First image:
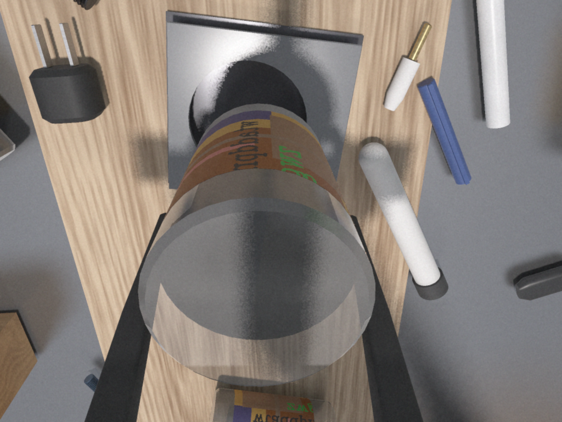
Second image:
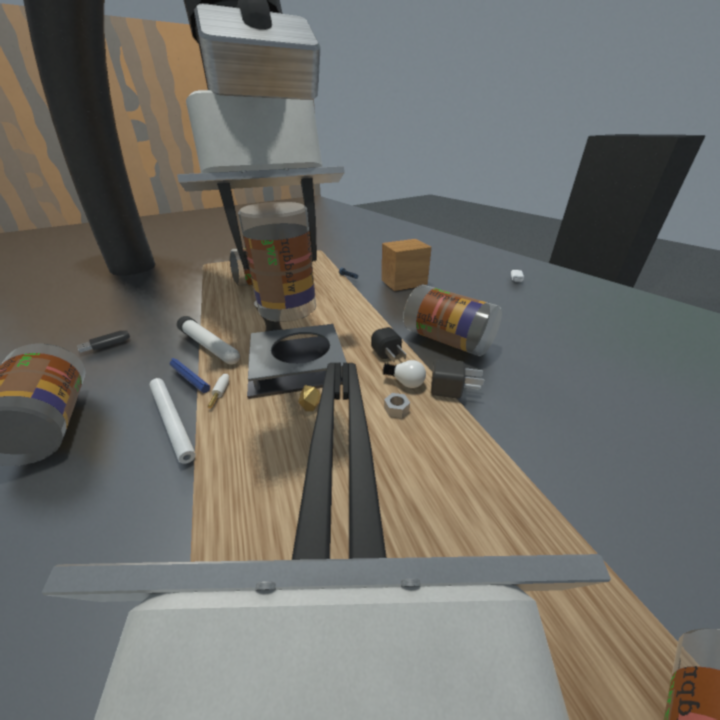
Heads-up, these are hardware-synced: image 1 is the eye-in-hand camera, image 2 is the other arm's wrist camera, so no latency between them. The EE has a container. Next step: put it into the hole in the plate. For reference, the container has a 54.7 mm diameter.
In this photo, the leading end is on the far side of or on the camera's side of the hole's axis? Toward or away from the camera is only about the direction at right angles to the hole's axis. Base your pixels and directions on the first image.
Far side

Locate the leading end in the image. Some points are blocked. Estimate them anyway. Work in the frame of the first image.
[260, 167]

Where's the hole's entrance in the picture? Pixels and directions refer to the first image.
[248, 123]

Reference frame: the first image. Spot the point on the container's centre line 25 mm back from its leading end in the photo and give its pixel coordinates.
[259, 191]

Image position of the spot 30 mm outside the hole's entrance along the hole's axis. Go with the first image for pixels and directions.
[245, 141]

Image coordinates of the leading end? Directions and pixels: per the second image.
[288, 309]

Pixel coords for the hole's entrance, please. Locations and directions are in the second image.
[300, 346]

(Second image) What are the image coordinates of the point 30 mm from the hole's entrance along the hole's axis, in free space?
[297, 320]

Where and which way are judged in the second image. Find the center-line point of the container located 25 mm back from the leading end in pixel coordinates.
[284, 284]

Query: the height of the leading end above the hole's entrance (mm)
38.7

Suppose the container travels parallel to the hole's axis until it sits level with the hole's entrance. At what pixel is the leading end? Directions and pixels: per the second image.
[293, 343]

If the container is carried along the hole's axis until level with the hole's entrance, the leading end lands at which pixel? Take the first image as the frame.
[260, 140]

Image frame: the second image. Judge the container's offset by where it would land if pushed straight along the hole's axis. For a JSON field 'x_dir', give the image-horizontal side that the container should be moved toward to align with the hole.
right

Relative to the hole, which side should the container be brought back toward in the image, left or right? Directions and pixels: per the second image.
Right
